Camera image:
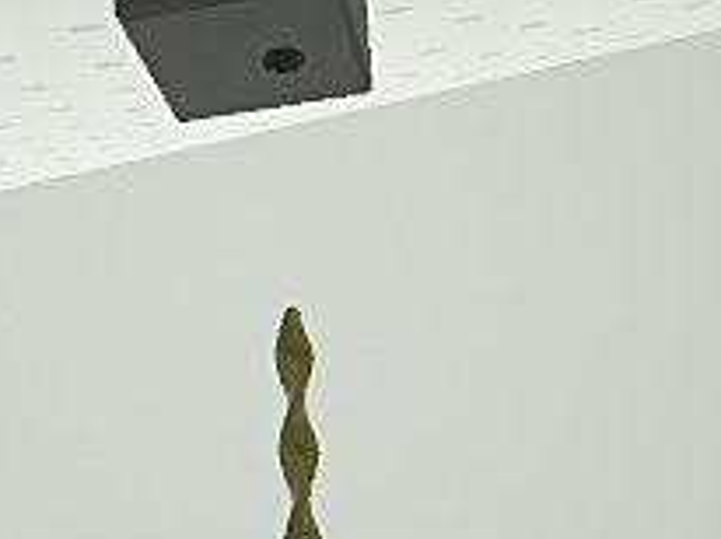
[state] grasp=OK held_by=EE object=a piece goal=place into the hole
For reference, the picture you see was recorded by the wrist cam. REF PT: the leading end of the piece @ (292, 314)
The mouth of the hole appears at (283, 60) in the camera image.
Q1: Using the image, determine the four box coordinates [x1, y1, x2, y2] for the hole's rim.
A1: [261, 47, 305, 73]
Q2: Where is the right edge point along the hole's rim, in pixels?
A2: (305, 59)
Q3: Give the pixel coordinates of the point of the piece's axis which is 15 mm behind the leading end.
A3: (297, 425)
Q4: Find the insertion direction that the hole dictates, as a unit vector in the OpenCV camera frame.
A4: [-0.01, -0.91, 0.42]
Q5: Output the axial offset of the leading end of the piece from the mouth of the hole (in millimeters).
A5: 39.0
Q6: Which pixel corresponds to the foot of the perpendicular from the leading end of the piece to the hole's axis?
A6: (292, 312)
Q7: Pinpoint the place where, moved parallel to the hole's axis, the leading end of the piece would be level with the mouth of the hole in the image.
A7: (283, 63)
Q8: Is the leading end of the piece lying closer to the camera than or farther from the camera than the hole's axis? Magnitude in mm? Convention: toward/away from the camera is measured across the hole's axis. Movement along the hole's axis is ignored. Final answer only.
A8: 0.8 mm farther
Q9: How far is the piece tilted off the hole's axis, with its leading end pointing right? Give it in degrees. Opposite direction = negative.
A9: -1
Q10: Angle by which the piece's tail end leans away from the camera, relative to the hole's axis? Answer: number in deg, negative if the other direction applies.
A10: -2
